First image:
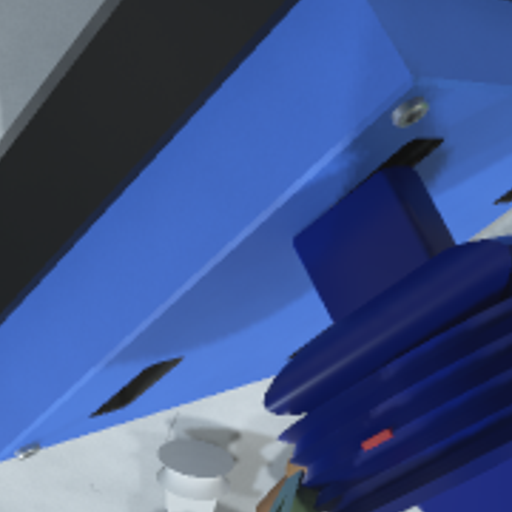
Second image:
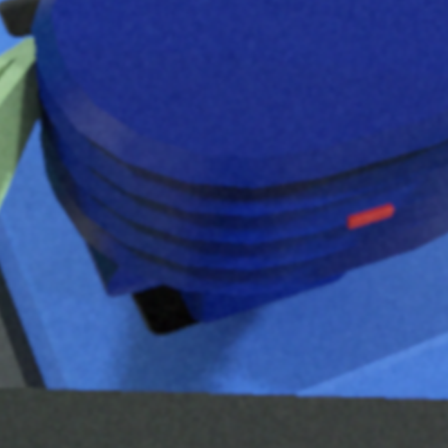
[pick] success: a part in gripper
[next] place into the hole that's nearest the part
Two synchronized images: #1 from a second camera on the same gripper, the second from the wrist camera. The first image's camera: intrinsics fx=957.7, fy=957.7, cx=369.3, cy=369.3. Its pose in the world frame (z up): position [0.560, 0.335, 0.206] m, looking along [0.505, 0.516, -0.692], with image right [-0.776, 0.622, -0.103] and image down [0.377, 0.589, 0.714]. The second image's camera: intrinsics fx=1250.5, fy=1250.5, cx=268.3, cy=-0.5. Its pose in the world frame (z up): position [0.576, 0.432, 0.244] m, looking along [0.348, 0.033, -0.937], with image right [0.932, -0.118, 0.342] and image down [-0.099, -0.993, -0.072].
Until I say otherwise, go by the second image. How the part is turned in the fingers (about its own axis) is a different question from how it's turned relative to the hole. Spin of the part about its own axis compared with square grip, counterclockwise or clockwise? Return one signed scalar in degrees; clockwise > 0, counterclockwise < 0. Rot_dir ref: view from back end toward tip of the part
-25

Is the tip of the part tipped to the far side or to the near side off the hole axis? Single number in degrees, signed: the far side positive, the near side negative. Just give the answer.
-1

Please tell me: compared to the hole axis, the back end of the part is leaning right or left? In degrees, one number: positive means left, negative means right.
-2

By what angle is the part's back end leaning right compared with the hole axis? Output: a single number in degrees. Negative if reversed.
2

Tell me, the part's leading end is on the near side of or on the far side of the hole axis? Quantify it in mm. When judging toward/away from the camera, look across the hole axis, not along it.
0 mm

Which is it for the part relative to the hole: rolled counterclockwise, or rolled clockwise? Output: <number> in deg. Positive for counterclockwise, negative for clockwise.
-1
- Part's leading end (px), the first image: (351, 204)
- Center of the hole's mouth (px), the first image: (377, 183)
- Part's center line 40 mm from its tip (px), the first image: (464, 417)
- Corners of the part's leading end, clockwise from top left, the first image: (289, 240), (383, 167), (414, 166), (322, 236)
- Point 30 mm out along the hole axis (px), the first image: (468, 339)
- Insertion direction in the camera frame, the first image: [-0.49, -0.87, 0.13]
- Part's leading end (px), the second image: (260, 276)
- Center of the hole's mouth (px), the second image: (220, 279)
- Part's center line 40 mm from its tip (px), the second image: (280, 62)
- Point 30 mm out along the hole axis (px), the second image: (221, 127)
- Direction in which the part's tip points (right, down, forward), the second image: [-0.06, 0.78, 0.62]
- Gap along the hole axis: 1 mm
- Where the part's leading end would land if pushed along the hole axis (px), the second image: (260, 279)
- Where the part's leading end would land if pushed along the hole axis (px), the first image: (349, 201)
